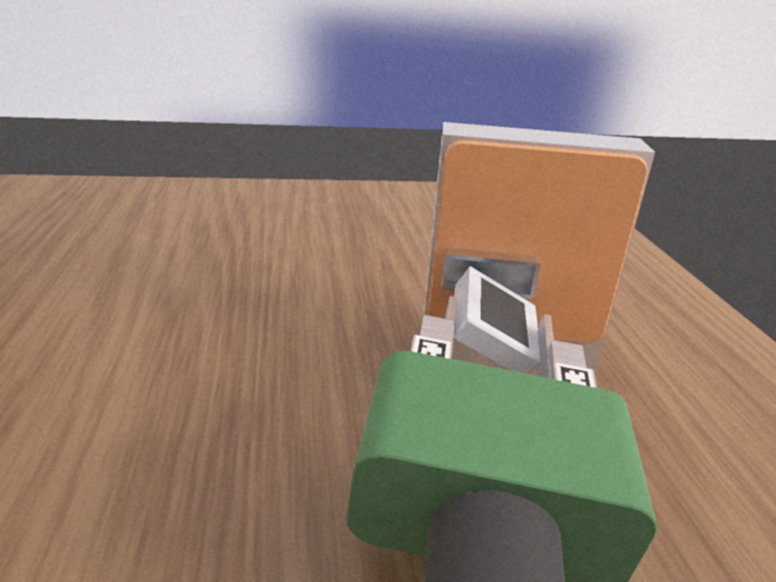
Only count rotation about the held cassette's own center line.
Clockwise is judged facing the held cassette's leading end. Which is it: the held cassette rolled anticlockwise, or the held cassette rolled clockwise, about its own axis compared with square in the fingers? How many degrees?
Anticlockwise, 23.1 deg
